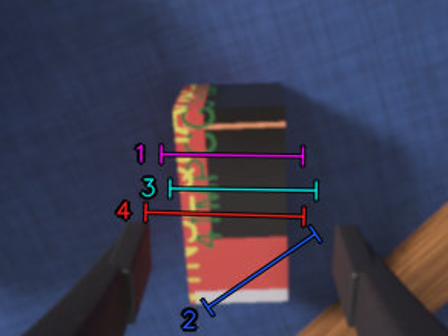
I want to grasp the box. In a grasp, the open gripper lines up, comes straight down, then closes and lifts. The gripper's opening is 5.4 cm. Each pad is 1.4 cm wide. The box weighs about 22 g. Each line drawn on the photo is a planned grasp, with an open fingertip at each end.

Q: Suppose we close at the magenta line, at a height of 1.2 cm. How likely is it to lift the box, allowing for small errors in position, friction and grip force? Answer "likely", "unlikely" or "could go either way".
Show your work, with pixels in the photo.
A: Open fingertips: (161, 154) and (302, 156)
Way in: clear.
The fingers overlap it by 1.9 cm from their tips.
Width at the pads: 3.6 cm
Once gripped, the pads press on it head-on.
Weight: about 22 g
Center of mass: (235, 191), 1.3 cm horizontally from the middle of where it's gripped
The pads can hold that.
Answer: likely
